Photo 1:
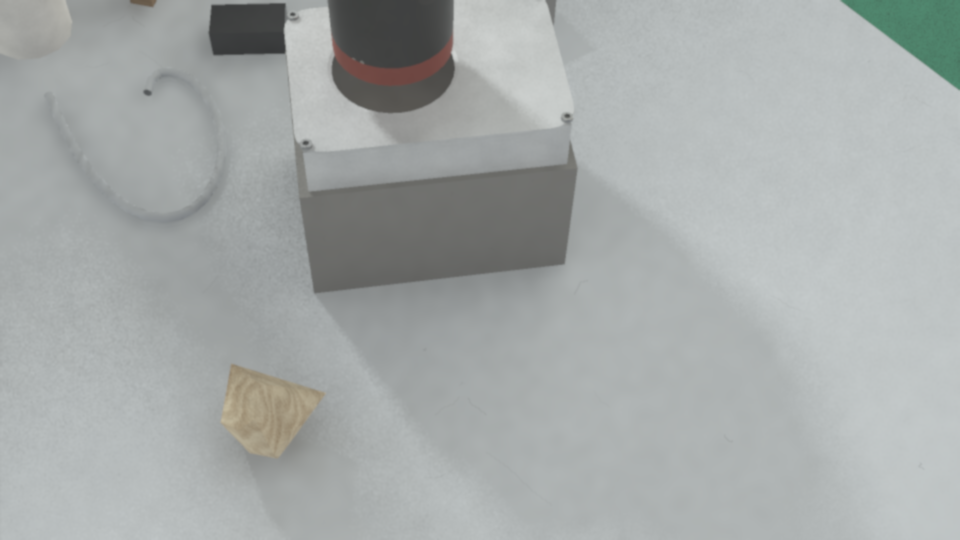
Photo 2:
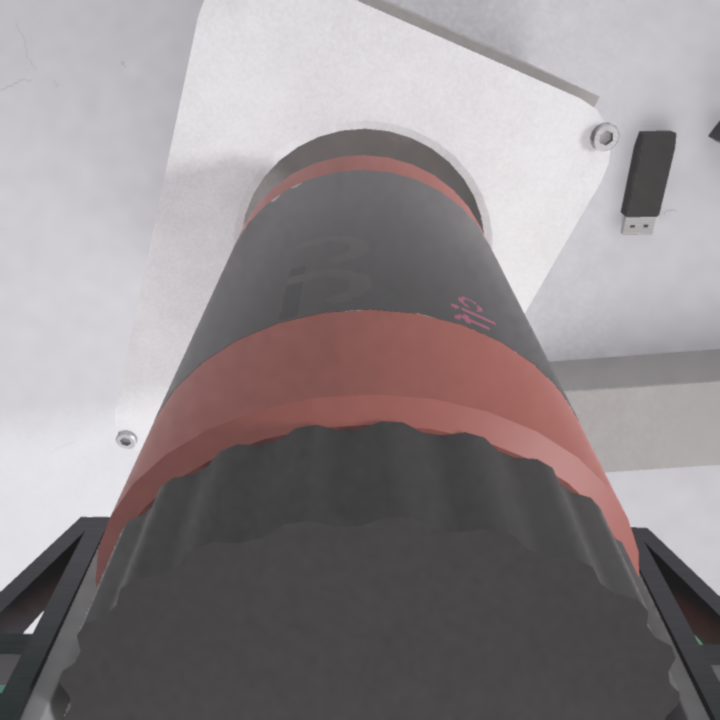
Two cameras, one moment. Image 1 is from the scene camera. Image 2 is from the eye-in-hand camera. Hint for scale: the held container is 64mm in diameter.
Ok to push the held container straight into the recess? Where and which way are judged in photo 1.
Yes. It's lined up and straight, so slide it straight in.
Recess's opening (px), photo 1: (393, 65)
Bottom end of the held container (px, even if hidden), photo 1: (393, 43)
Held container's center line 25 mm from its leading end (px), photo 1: (391, 8)
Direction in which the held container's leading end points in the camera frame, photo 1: [-0.02, 0.57, 0.82]
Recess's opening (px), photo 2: (363, 257)
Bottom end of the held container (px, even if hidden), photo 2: (361, 283)
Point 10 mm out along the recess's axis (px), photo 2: (363, 271)
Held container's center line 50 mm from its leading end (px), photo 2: (363, 397)
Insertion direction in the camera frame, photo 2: [0.00, -0.53, 0.85]
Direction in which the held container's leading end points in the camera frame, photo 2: [0.00, -0.53, 0.85]
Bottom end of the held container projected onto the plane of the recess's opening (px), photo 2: (361, 258)
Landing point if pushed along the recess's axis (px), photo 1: (394, 66)
